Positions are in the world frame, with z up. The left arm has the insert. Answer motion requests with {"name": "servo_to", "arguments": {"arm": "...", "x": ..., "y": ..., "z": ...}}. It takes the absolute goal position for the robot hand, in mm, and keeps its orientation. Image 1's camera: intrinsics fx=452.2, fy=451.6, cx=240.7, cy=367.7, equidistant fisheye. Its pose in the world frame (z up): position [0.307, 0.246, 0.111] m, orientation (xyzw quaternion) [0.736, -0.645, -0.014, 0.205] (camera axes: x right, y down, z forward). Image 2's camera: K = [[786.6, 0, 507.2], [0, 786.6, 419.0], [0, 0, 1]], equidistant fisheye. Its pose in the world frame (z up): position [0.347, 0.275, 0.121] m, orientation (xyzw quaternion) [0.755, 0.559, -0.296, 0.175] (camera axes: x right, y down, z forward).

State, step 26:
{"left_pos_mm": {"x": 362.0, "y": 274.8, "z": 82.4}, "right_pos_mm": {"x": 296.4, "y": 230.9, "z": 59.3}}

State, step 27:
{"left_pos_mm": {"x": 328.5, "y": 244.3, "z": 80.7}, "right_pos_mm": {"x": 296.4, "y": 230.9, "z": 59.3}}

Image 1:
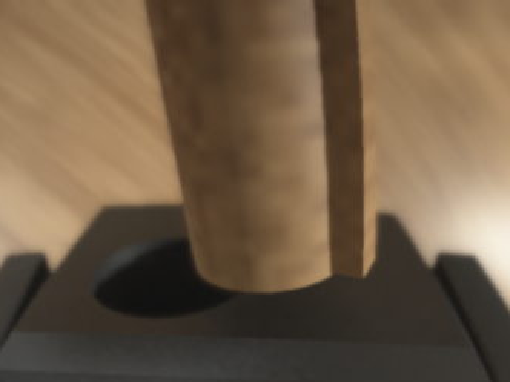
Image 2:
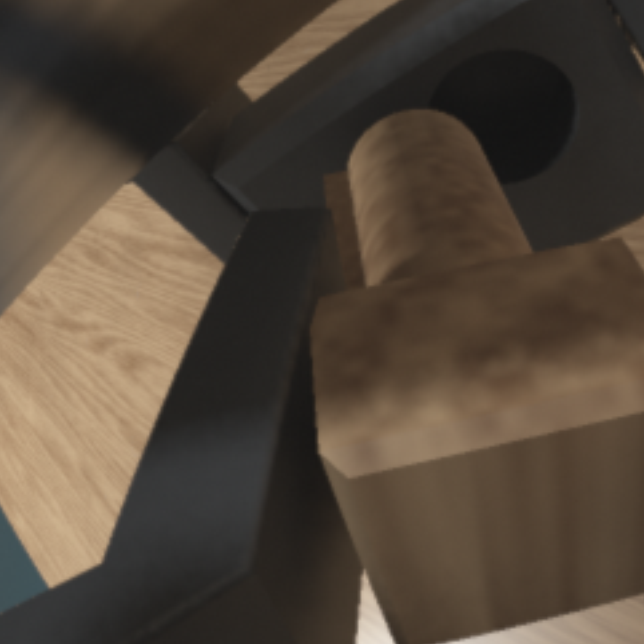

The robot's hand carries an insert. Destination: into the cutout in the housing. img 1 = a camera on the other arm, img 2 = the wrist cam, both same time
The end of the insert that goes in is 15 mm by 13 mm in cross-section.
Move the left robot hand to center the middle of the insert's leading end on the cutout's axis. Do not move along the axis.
{"name": "servo_to", "arguments": {"arm": "left", "x": 327.8, "y": 252.8, "z": 76.8}}
